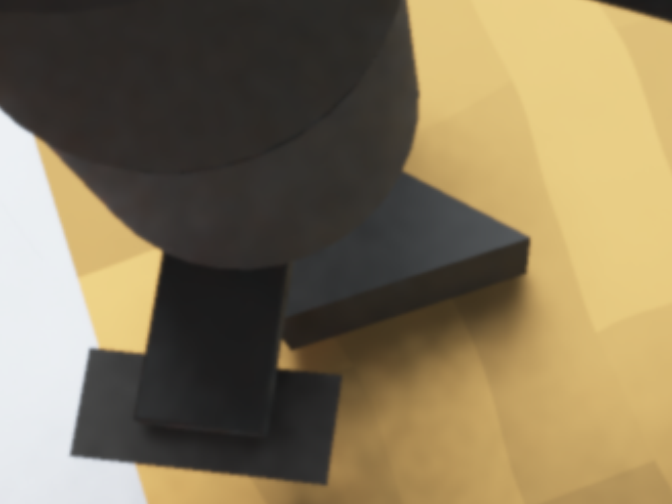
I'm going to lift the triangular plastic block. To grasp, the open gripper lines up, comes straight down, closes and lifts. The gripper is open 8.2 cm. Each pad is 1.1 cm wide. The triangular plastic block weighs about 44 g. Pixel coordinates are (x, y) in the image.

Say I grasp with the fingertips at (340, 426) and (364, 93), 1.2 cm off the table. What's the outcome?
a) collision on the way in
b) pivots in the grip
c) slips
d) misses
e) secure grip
e
